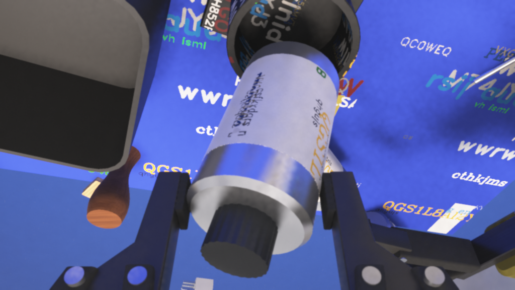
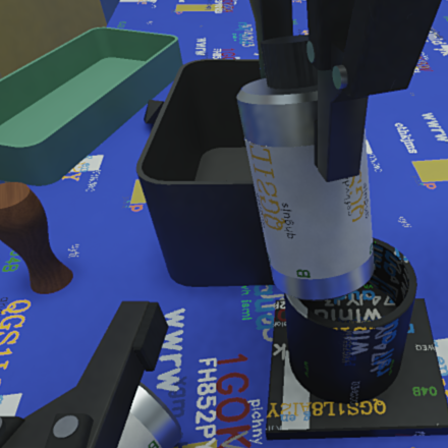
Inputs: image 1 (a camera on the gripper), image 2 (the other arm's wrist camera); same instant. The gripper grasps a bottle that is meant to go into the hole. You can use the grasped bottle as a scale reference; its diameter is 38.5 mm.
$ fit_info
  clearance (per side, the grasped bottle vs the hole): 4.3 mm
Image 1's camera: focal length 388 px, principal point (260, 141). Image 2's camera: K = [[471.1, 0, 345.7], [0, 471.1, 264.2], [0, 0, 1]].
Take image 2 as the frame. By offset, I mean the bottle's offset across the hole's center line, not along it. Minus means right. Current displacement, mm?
10.3 mm
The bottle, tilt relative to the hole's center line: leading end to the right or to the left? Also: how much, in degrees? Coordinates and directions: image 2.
right, 7°
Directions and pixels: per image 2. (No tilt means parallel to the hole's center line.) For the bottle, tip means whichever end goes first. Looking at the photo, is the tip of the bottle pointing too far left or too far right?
It's pointing too far right.
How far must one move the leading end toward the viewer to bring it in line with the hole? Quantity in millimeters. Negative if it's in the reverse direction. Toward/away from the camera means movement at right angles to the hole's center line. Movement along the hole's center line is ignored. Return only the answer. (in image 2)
-5.0
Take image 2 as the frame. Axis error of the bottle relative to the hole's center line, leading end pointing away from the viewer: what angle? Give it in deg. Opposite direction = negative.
-13
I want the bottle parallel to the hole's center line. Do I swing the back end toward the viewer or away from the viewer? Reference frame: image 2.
toward
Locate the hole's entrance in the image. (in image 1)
(292, 47)
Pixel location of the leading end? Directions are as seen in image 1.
(292, 80)
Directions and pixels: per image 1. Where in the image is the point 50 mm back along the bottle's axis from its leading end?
(262, 171)
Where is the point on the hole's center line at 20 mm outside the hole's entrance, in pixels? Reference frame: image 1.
(296, 77)
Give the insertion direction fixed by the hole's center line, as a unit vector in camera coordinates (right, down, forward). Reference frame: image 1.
[0.00, -0.71, 0.70]
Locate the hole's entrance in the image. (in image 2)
(350, 276)
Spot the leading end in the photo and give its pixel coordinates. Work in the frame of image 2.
(324, 274)
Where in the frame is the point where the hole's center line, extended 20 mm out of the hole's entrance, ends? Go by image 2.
(352, 238)
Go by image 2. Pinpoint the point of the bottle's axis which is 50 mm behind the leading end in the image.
(307, 145)
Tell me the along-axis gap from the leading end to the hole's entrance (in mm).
6.0 mm
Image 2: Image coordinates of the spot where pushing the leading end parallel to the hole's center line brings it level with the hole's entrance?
(323, 284)
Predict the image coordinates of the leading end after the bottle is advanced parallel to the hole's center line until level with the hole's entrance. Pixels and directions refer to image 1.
(291, 71)
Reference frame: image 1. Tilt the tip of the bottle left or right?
Left
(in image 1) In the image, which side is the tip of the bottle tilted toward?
Right
